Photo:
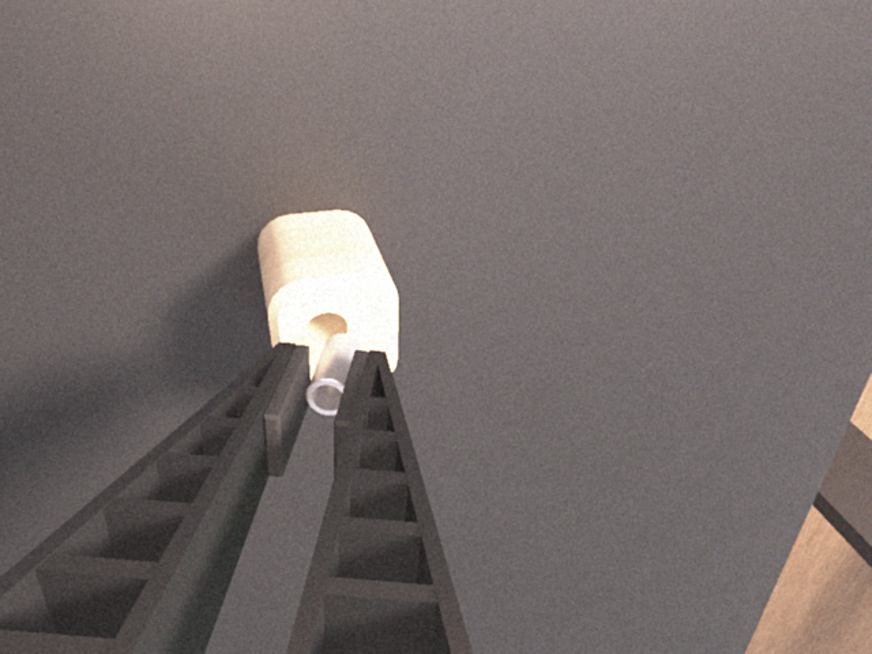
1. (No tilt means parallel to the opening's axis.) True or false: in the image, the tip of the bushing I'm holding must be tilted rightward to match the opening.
False
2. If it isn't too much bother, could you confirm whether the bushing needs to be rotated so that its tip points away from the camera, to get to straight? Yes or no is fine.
No
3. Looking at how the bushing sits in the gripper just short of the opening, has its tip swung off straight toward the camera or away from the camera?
Its tip has swung 12° away from the camera.
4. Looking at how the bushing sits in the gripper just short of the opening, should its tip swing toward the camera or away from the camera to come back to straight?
Its tip should swing 12° toward the camera.
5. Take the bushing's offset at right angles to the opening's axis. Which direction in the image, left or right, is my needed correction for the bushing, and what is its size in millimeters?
Left, 1.9 mm
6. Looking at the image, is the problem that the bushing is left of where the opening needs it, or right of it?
It's right of it.
